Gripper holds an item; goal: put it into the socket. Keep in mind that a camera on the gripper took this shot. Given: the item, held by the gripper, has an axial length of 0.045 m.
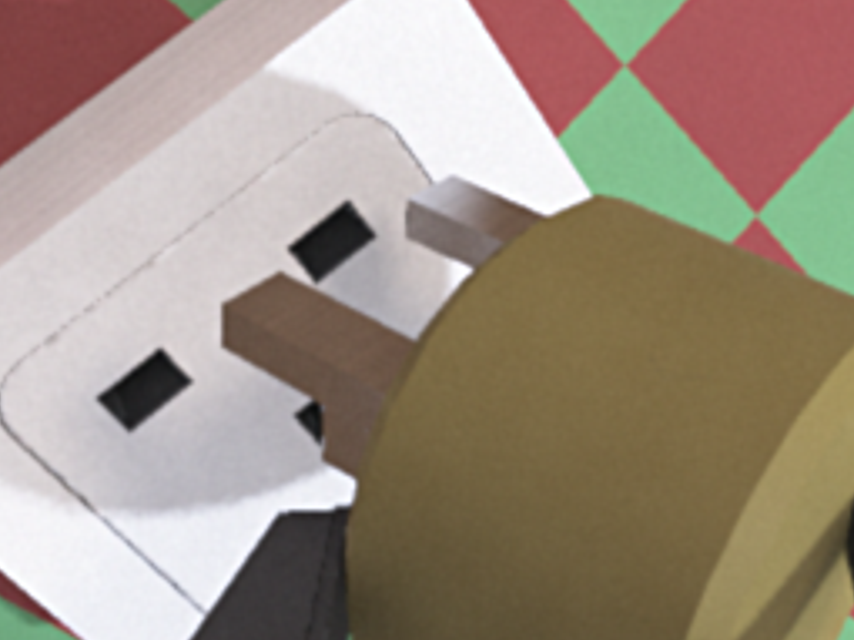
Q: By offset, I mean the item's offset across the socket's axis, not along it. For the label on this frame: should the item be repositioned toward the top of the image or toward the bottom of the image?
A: Bottom

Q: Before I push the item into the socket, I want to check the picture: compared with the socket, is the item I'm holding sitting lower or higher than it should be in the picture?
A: higher

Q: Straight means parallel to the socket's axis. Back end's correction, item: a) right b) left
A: b

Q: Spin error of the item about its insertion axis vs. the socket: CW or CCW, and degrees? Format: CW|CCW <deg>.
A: CW 31

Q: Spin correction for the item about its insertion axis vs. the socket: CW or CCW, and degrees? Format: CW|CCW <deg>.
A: CCW 31

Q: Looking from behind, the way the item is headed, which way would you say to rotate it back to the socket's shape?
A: Counterclockwise.

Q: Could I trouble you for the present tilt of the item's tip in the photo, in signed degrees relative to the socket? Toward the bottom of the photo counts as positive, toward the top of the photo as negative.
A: -10°

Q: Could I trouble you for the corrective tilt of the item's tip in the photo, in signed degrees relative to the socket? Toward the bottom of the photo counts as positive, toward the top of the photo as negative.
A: +10°
